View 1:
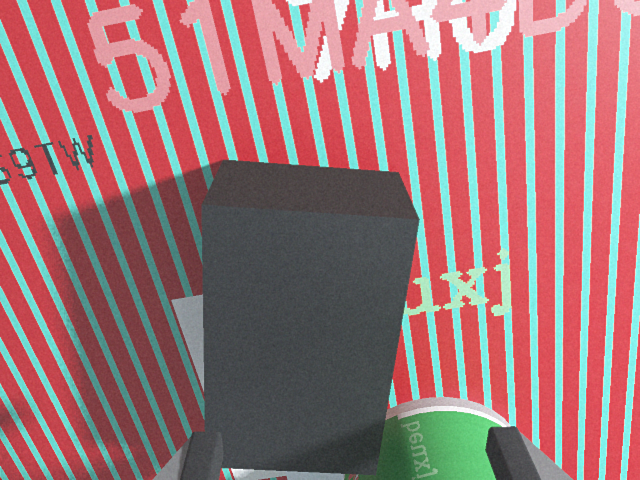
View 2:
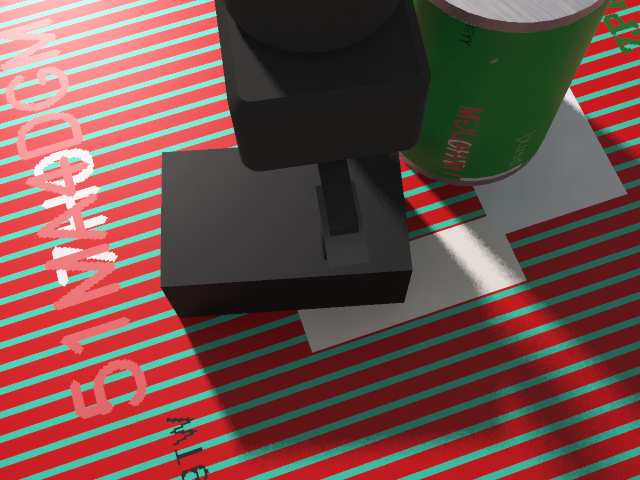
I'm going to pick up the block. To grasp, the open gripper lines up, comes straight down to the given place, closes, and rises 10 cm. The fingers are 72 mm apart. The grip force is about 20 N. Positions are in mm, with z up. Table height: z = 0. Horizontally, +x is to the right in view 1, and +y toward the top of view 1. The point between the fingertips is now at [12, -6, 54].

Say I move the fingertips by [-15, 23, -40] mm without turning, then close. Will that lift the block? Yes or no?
Yes
